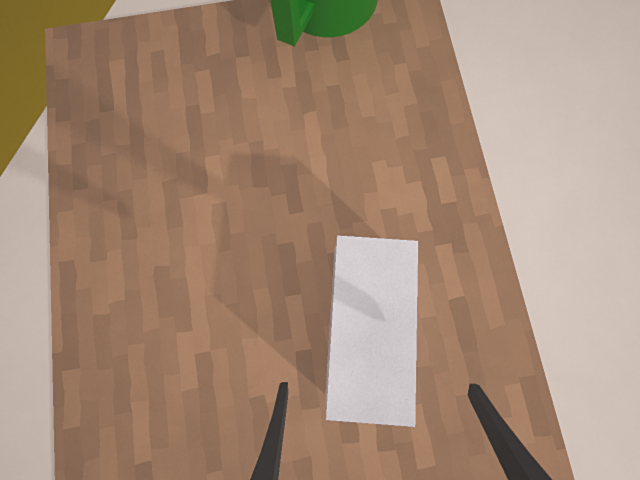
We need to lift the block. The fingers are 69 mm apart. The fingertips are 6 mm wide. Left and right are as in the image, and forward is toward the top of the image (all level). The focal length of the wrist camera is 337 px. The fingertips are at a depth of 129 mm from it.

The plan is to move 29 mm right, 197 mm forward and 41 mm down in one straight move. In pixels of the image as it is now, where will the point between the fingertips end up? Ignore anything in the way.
(404, 28)

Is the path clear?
Yes

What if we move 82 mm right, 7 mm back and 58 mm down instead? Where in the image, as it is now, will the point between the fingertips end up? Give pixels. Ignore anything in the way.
(510, 376)

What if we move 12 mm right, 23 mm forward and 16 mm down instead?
(397, 324)
